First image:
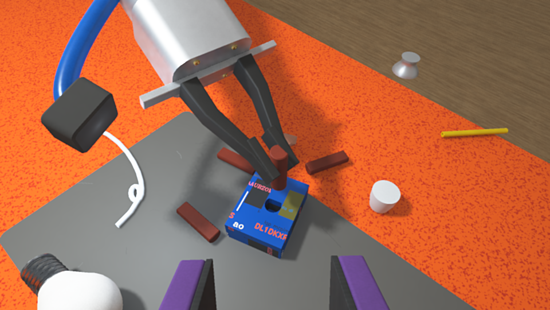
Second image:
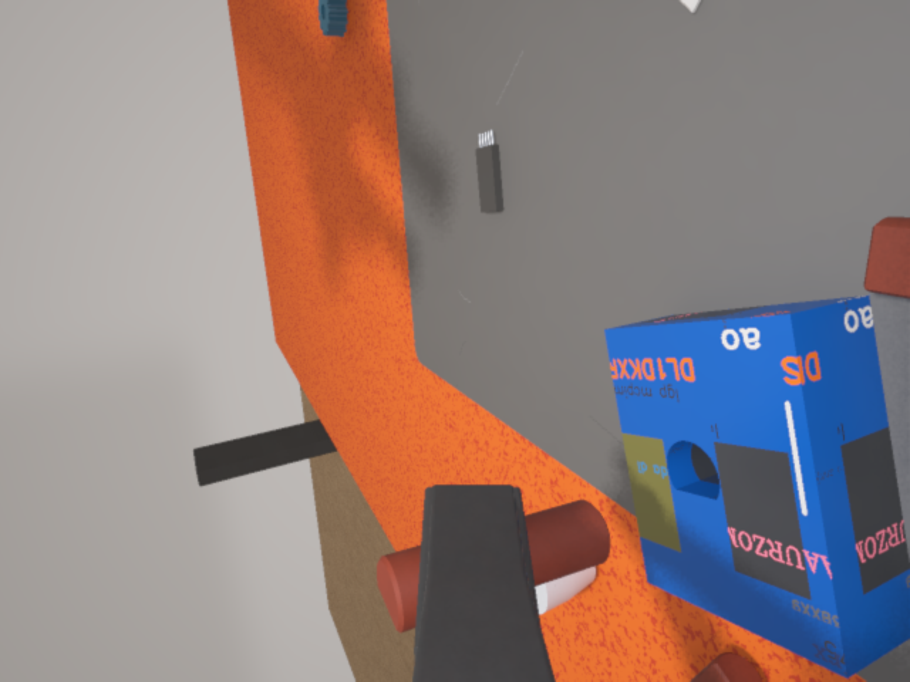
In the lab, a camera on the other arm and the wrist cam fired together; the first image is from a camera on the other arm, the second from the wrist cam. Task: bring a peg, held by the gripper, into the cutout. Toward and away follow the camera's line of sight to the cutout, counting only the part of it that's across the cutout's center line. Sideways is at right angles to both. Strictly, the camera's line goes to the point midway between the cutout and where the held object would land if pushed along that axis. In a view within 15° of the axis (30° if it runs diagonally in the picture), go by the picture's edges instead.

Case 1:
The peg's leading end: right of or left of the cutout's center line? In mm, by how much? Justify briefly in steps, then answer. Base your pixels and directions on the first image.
Tip at (278, 184), cutout at (273, 204)
Gap along the axis ≈ 28.8 mm
Pushed straight in, it lands at (277, 201)
Its miss has a component of 4.5 px right
Scale that way ≈ 1.06 px/mm
Offset = 4.5 / 1.06 = 4.2 mm
=> Right, 4.2 mm
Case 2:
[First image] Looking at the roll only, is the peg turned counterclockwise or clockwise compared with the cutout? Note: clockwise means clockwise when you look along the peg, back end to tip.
Clockwise
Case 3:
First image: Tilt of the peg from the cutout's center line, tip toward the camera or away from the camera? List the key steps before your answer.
Tip at (278, 184)
30 mm back along its center line: (278, 164)
If it were straight, that would be at (279, 163)
The difference has a component of 1.5 px toward the camera
At about 1.0 px/mm, that's 1.5 / 1.0 = 1.5 mm
Its back end leans asin(1.5 / 30) = 3° that way, so its tip points away from the camera
=> Away
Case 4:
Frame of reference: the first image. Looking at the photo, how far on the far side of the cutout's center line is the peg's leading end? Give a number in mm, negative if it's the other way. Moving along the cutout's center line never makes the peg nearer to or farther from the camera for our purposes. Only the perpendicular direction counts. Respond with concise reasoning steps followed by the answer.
The first image: tip at (278, 184), cutout at (273, 204)
The second image: tip at (592, 530), cutout at (691, 474)
Let g be the gap along the axis, d the offset away from the first image's camera, and s the offset to the right in the first image
s ≈ 4.2 mm
In the first image it looks 17.9 mm out along the axis: 0.5 g + 0.87 d - 0.01 s = 17.9
In the second image it looks 24.7 mm out along the axis: 0.76 g + 0.02 d + 0.65 s = 24.7
Solving: g = 28.8 mm, d = 4.1 mm
=> 4.1
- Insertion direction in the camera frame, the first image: [-0.02, 0.62, 0.78]
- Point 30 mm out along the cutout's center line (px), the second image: (590, 511)
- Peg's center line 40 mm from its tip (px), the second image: (425, 582)
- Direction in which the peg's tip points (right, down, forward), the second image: [0.91, -0.13, 0.40]
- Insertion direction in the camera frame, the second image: [0.90, -0.18, 0.40]
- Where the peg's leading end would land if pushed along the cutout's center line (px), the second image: (687, 494)
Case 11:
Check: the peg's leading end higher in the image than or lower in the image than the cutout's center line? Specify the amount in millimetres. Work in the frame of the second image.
Lower, 3.9 mm
